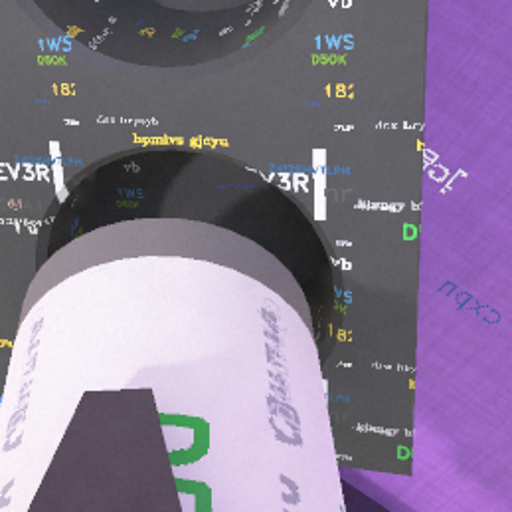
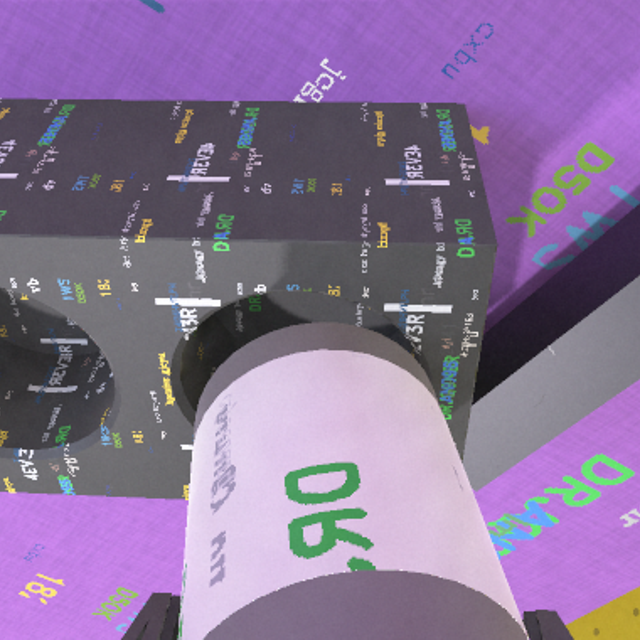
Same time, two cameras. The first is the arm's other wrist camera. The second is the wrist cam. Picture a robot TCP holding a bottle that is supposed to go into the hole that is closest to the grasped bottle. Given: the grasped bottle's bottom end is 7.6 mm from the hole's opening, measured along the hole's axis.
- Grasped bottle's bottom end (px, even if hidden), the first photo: (164, 326)
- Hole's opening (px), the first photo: (182, 287)
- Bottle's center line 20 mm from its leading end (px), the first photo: (162, 405)
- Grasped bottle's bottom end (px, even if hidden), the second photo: (316, 421)
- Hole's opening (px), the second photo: (300, 389)
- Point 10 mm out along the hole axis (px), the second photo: (297, 422)
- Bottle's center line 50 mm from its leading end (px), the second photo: (342, 600)
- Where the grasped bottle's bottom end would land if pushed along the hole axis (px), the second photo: (317, 396)
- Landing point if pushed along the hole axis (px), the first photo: (172, 304)

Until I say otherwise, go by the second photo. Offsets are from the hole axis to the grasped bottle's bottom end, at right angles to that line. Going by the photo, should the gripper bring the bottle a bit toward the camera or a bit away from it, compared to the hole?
A bit toward the camera, 1.9 mm.

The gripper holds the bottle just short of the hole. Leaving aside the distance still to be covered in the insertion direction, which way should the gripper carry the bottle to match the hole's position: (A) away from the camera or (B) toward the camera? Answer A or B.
B

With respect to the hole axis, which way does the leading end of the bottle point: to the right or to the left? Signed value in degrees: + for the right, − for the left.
-7

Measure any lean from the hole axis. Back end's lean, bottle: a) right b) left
a

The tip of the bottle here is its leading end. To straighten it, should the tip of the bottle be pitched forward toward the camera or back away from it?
The tip should be pitched forward toward the camera.

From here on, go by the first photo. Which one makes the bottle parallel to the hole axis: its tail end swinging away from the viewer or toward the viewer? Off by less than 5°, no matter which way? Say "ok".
ok

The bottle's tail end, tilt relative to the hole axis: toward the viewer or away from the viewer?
Away
